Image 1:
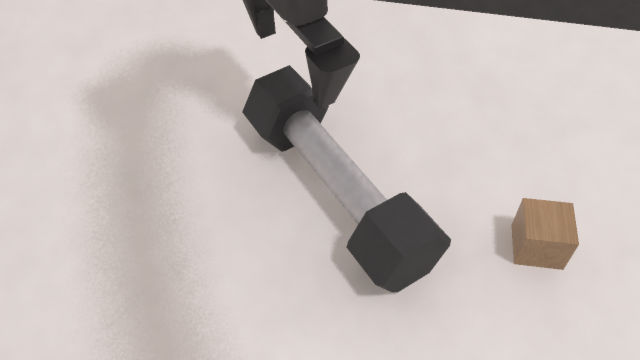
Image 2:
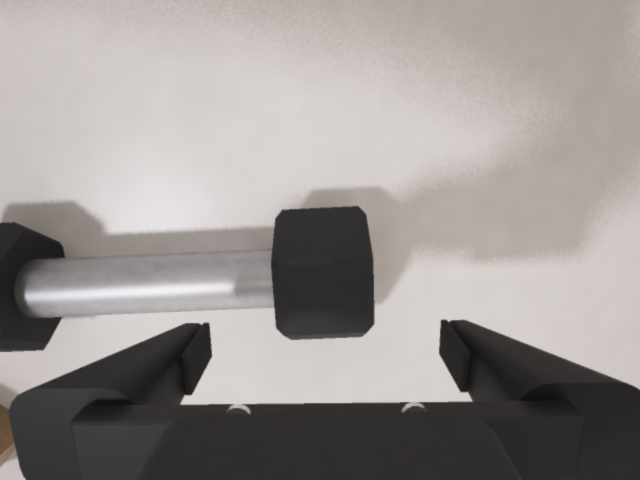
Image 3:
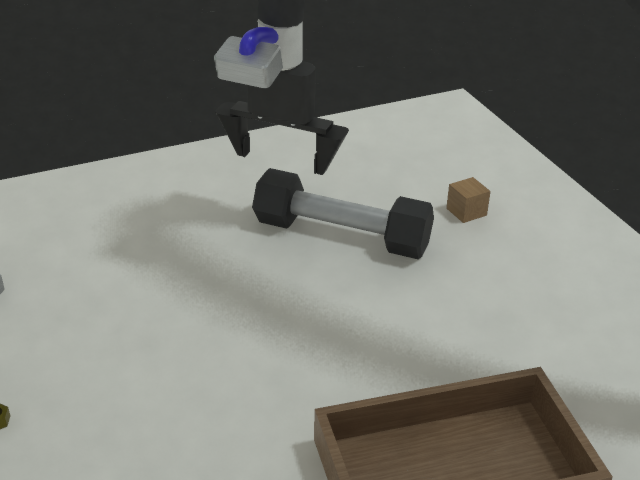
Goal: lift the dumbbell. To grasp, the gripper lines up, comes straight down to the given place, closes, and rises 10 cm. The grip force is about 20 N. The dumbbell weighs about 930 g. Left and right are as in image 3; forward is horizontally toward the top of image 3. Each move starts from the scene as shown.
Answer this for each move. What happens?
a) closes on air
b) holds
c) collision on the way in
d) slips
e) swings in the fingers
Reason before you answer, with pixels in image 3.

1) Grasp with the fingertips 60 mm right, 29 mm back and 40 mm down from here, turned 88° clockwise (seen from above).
Open fingertips: [329, 233] and [354, 194]
Their height above the table: 21 mm
Way in: clear.
The fingers overlap it by 15 mm from their tips.
Width at the pads: 23 mm
Once gripped, the pads press on it head-on.
Weight: about 930 g
Center of mass: [342, 212], 1 mm horizontally from the middle of where it's gripped
The pads can hold that.
Answer: b

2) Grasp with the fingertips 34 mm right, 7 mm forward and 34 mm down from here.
Open fingertips: [281, 179] and [349, 196]
Their height above the table: 27 mm
Way in: a finger hits the dumbbell at [279, 178].
Answer: c

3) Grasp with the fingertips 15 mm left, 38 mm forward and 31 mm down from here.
Open fingertips: [236, 161] and [301, 176]
Their height above the table: 29 mm
Way in: clear.
Between the pads: nothing. They close 8 mm to the side of it.
Answer: a

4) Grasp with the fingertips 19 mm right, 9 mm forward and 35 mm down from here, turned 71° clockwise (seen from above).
Open fingertips: [298, 209] and [303, 169]
Their height above the table: 25 mm
Way in: a finger hits the dumbbell at [303, 205].
Answer: c

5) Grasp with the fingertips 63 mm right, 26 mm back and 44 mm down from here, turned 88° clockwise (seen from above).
Open fingertips: [332, 235] and [357, 196]
Their height above the table: 17 mm
Way in: clear.
The fingers overlap it by 19 mm from their tips.
Width at the pads: 23 mm
Once gripped, the pads press on it head-on.
Weight: about 930 g
Center of mass: [342, 212], 0 mm horizontally from the middle of where it's gripped
The pads can hold that.
Answer: b
